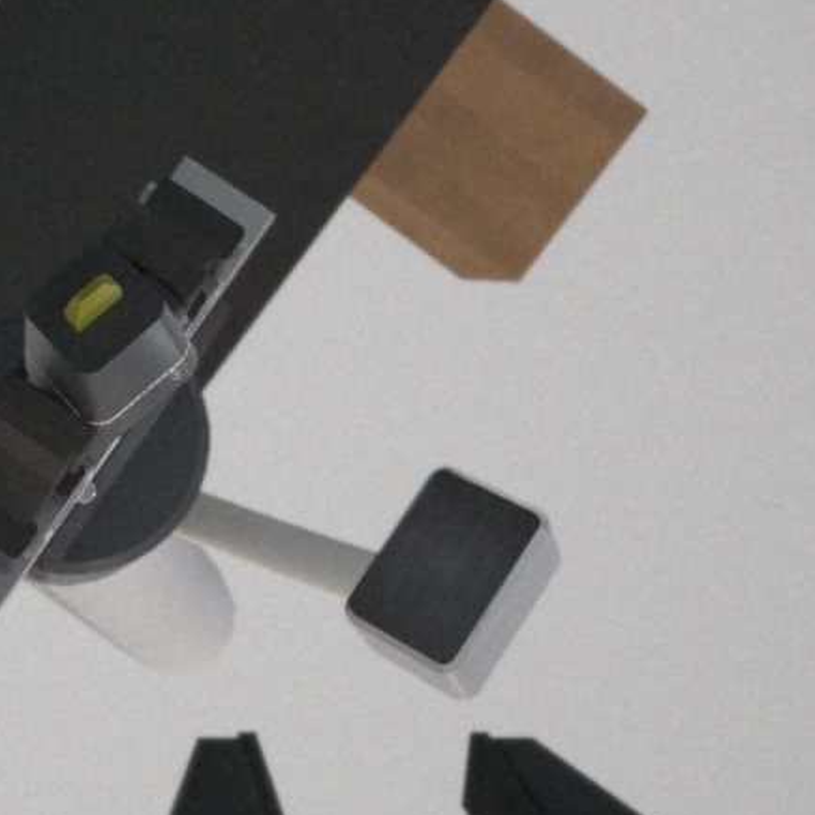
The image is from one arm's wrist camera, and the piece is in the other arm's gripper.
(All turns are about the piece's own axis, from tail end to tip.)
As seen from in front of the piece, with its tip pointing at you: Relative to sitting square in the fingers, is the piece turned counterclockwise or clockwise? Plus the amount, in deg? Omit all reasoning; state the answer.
14.8° clockwise
